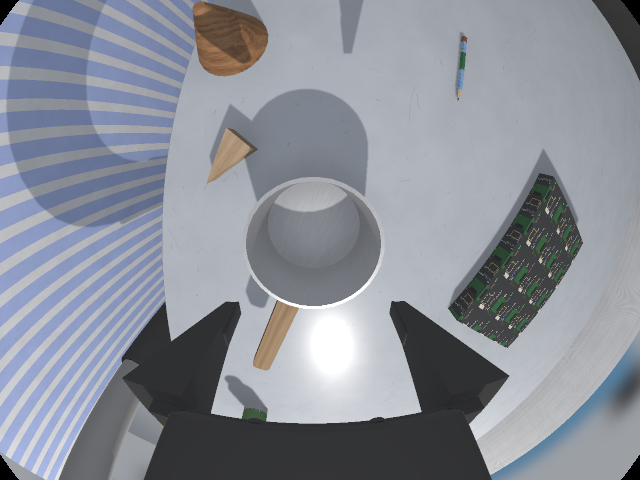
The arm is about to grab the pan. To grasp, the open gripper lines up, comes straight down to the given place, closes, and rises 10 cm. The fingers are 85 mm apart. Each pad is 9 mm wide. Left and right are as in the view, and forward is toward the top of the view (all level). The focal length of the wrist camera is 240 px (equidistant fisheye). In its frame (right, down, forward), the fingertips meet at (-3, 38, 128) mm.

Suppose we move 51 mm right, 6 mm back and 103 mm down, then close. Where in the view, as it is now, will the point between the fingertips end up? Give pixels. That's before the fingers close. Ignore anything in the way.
(368, 245)

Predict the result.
It's held firmly, and lifts cleanly.

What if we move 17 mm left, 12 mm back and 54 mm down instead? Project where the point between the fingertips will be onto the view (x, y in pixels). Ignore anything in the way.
(293, 278)

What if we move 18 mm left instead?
(282, 309)

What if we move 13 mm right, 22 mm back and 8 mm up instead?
(339, 346)

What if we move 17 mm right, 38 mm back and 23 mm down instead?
(339, 330)

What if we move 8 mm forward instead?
(315, 297)

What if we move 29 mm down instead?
(315, 281)

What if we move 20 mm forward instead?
(314, 278)

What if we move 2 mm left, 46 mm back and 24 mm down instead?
(313, 337)
